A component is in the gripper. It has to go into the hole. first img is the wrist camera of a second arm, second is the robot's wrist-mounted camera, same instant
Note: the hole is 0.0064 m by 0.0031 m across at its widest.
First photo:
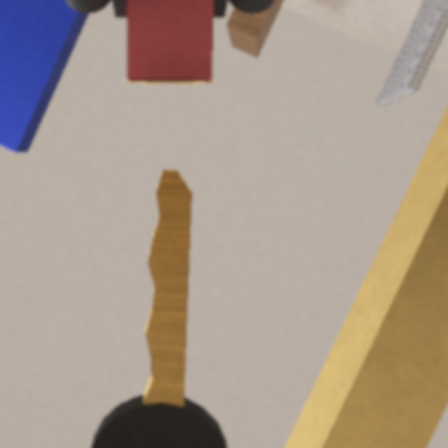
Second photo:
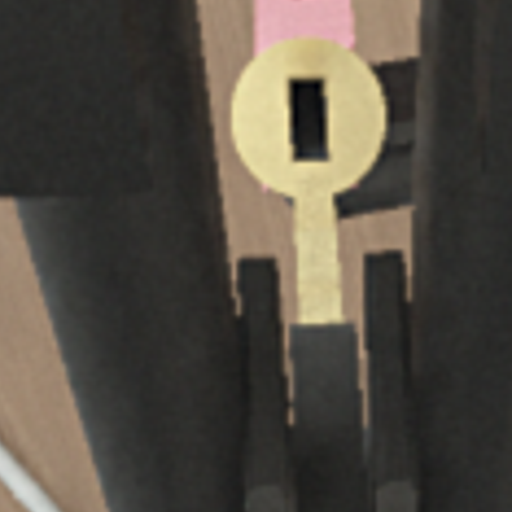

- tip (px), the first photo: (169, 169)
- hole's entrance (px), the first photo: (169, 82)
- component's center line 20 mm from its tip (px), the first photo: (164, 317)
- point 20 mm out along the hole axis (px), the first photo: (169, 232)
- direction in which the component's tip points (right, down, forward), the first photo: [0.04, -1.00, -0.08]
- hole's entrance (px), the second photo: (308, 120)
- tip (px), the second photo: (313, 190)
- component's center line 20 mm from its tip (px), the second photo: (321, 325)
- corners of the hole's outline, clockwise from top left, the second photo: (286, 77), (326, 75), (329, 161), (291, 162)
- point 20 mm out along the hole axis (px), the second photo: (314, 248)
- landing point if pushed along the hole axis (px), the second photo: (309, 119)
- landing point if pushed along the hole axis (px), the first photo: (169, 82)
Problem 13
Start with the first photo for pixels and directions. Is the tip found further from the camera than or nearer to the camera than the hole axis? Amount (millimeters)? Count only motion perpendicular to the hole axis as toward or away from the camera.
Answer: 0.1 mm nearer
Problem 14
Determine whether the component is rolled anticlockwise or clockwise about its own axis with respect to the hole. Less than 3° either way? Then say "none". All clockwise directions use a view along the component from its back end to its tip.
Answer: none
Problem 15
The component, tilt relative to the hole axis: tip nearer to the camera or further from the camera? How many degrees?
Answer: 0°
